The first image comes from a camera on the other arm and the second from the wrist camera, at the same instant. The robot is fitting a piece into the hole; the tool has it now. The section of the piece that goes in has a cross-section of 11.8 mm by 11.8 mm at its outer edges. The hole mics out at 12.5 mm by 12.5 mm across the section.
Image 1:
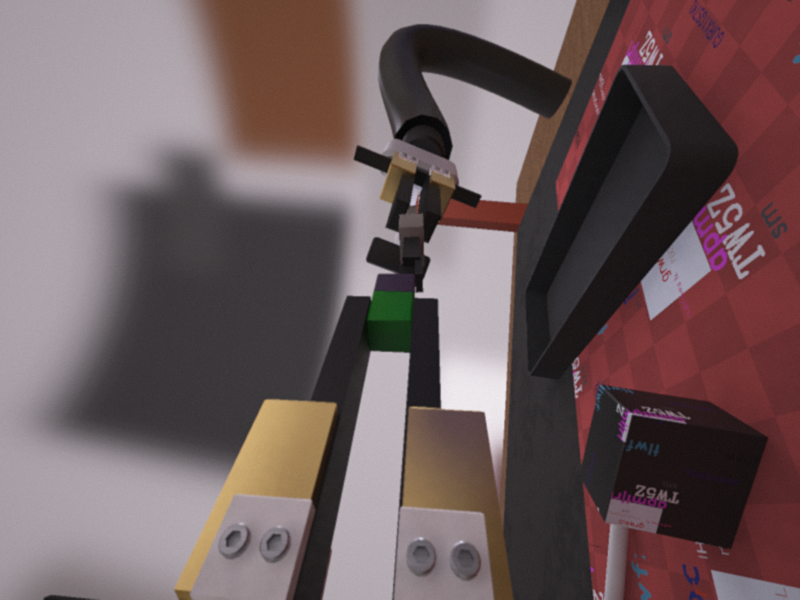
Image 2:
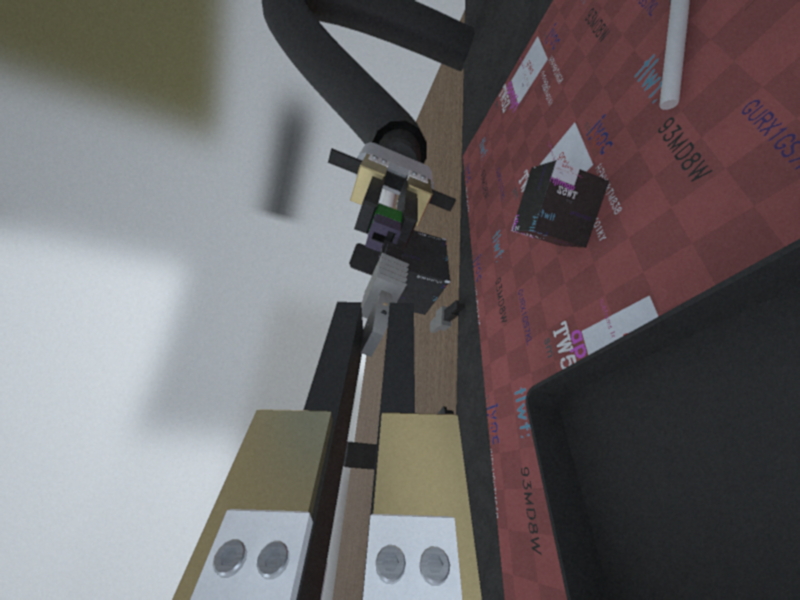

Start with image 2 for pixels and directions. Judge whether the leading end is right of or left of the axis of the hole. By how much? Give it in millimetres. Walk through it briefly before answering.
Leading end at (392, 246), hole at (382, 239)
Gap along the axis ≈ 7.4 mm
Pushed straight in, it lands at (393, 240)
Its miss has a component of 10.9 px right
Scale that way ≈ 1.64 px/mm
Offset = 10.9 / 1.64 = 6.6 mm
Answer: 6.6 mm right

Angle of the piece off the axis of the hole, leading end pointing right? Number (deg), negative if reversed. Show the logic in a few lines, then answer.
Leading end at (392, 246)
50 mm back along its center line: (382, 294)
If it were straight, that would be at (386, 294)
The difference has a component of 4.0 px left
At about 2.12 px/mm, that's 4.0 / 2.12 = 1.9 mm
Its tail end leans asin(1.9 / 50) = 2° that way, so its leading end points right
Answer: 2
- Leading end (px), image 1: (411, 283)
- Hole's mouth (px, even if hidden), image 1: (396, 289)
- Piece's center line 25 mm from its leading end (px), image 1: (411, 257)
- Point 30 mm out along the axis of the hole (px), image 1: (401, 257)
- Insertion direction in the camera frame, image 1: [-0.08, 0.60, -0.80]
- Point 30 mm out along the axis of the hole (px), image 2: (377, 263)
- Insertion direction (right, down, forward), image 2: [0.04, -0.59, 0.81]
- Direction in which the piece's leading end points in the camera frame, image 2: [0.08, -0.59, 0.80]
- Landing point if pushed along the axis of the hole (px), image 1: (410, 292)

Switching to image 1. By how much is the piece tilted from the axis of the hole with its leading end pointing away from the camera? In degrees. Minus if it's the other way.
1
